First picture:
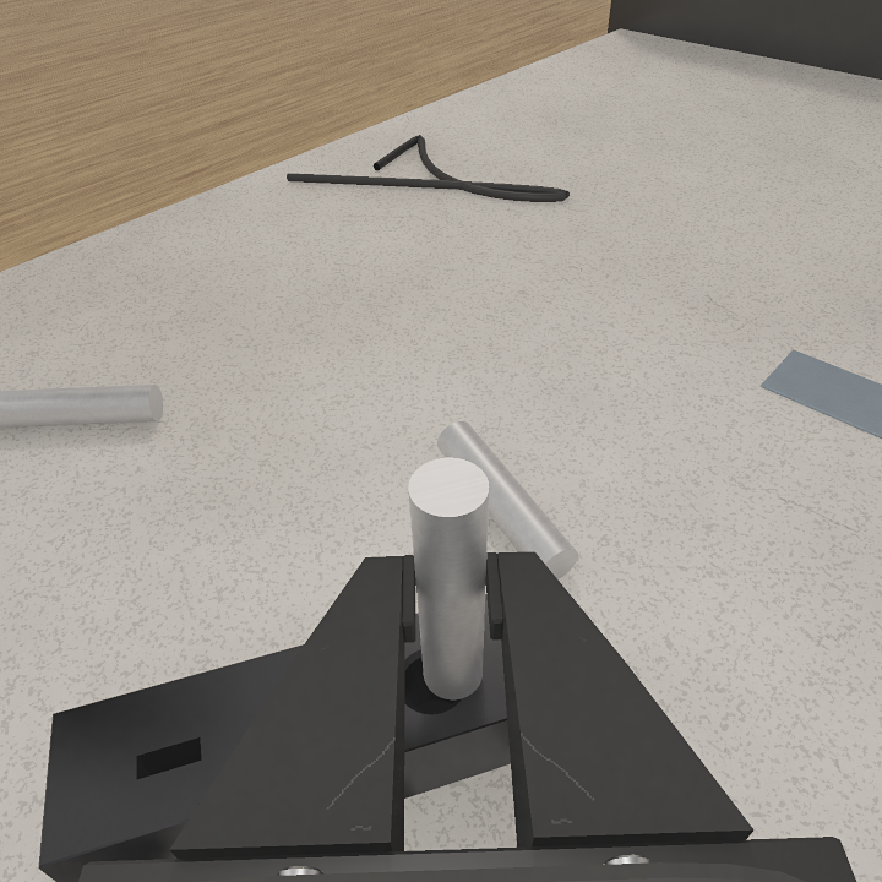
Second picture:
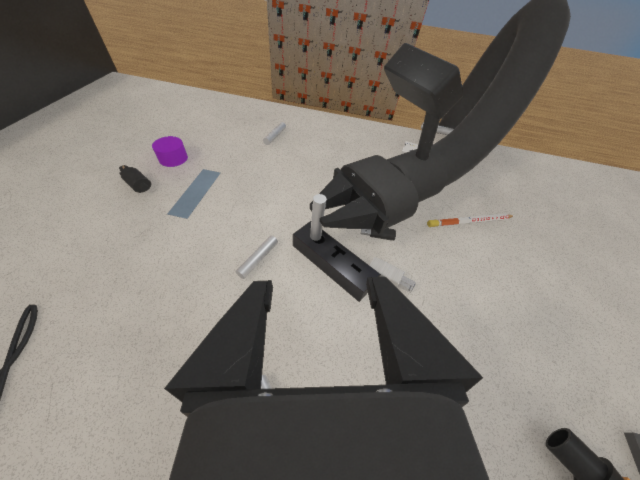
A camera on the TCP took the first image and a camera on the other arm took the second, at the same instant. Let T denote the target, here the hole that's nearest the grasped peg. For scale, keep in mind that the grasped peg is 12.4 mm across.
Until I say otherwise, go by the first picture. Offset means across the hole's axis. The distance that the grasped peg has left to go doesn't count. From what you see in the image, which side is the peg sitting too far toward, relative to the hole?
The right
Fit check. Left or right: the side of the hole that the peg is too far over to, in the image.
Right
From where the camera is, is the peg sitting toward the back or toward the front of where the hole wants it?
back
